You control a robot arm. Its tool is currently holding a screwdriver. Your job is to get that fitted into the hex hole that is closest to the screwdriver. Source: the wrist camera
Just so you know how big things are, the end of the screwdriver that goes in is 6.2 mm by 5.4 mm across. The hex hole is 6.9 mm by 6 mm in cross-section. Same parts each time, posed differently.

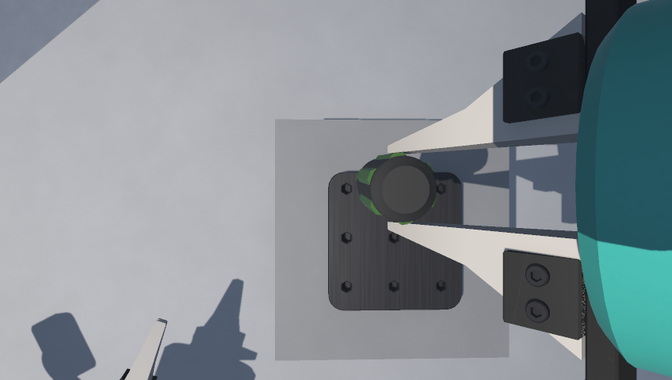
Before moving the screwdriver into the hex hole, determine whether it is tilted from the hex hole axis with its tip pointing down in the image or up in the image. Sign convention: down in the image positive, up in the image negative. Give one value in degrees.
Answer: -4

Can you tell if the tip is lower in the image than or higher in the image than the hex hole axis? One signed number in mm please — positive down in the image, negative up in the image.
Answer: -6.9

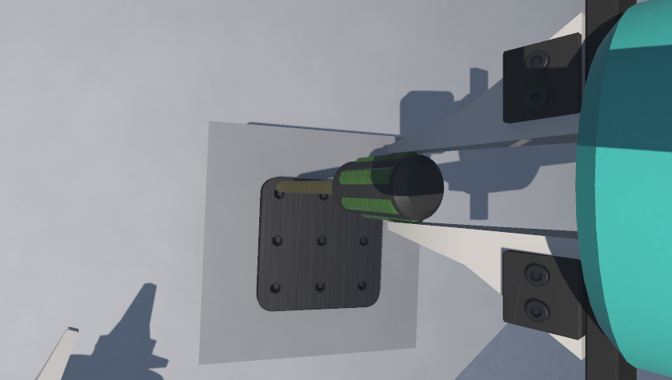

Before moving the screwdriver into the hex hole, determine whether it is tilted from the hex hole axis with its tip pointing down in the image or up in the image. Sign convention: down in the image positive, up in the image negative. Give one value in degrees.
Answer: 0

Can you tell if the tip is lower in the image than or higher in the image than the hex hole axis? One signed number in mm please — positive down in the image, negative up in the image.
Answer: -4.2

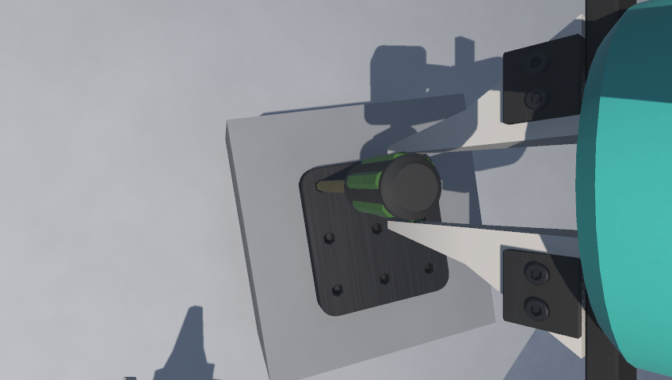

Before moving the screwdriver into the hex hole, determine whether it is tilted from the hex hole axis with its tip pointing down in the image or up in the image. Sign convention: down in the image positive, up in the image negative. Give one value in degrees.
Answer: -1

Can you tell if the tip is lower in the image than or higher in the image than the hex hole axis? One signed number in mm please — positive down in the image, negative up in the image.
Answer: 0.1

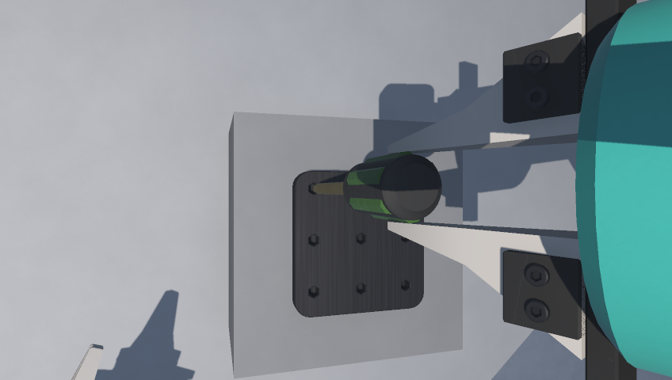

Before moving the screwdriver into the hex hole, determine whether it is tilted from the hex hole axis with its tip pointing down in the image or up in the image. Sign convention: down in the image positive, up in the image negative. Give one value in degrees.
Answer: 0

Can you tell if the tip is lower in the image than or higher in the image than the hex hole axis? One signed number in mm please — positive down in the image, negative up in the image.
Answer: 0.0

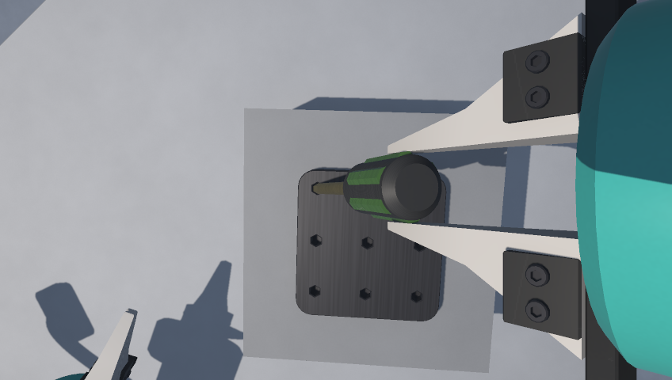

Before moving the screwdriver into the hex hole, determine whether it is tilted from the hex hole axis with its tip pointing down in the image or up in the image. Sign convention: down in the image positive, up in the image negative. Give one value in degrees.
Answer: 7

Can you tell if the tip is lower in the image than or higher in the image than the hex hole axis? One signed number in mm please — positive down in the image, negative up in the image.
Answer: 0.0

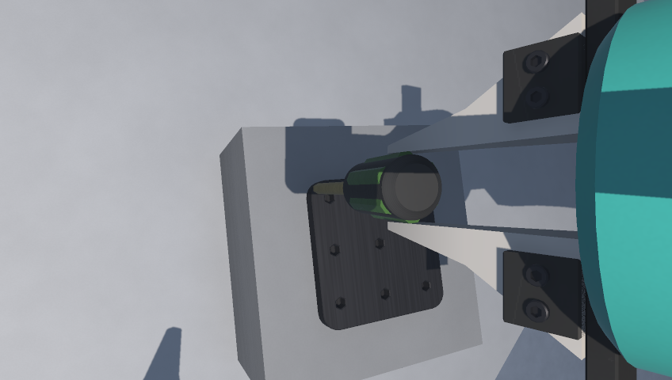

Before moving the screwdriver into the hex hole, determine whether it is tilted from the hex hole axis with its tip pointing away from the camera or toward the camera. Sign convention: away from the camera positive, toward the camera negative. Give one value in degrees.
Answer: 8

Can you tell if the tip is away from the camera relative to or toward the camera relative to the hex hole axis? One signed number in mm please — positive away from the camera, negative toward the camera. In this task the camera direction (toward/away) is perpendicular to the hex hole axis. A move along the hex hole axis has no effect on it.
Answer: -7.6

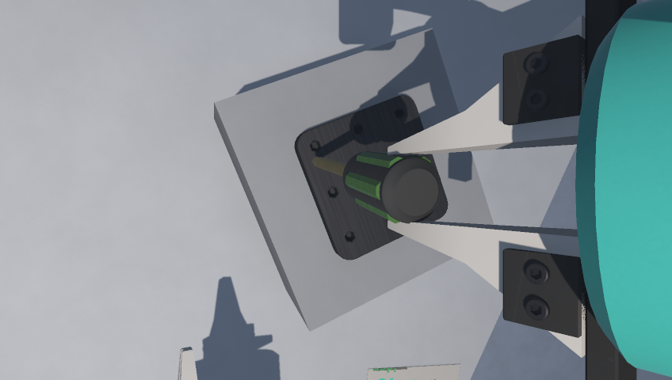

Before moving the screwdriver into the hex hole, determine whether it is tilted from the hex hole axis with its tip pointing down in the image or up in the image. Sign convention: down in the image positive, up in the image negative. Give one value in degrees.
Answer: -4

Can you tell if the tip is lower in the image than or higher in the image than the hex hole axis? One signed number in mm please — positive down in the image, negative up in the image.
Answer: 9.6
